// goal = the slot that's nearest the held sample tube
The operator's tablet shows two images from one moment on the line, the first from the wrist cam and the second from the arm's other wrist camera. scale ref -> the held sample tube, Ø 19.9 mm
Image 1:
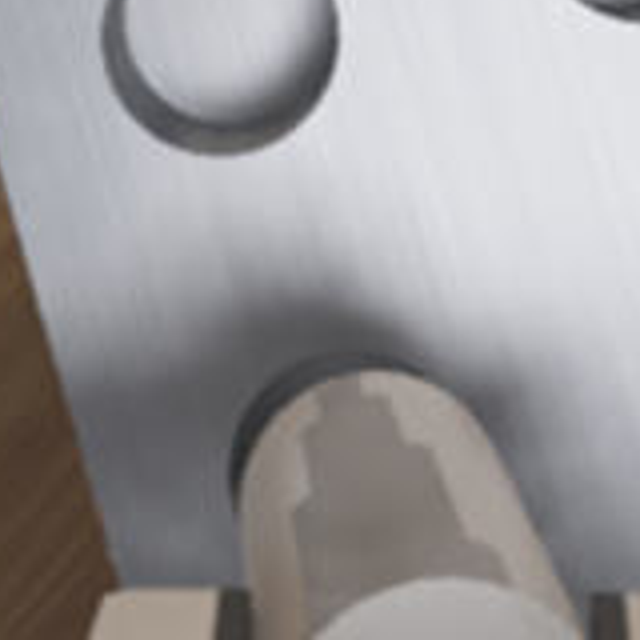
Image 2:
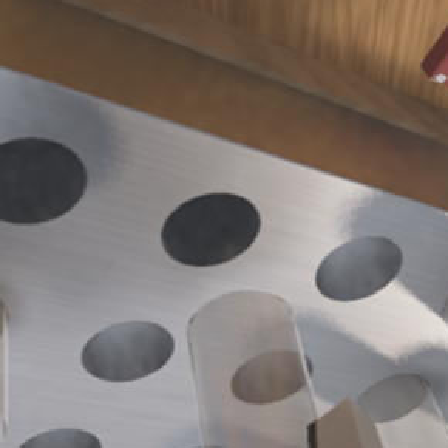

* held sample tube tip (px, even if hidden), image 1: [371, 503]
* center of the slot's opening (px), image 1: [350, 473]
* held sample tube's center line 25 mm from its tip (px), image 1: [405, 625]
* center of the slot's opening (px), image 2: [211, 230]
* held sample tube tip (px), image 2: [239, 321]
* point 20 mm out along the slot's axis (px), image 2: [231, 306]
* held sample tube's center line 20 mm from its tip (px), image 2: [258, 419]
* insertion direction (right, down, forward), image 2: [-0.23, -0.58, 0.78]
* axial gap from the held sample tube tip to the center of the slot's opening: 20.5 mm
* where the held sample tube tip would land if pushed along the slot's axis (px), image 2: [218, 243]
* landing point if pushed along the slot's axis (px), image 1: [369, 428]

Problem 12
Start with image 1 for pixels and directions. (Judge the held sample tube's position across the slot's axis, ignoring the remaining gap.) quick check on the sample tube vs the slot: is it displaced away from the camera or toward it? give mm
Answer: toward the camera, 3.7 mm

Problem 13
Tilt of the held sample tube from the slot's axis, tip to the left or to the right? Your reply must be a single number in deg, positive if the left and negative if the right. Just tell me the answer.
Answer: 4

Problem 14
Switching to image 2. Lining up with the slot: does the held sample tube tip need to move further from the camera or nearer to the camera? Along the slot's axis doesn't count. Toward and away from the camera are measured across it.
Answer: nearer

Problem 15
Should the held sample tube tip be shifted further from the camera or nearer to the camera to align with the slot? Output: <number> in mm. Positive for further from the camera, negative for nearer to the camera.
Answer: -4.0
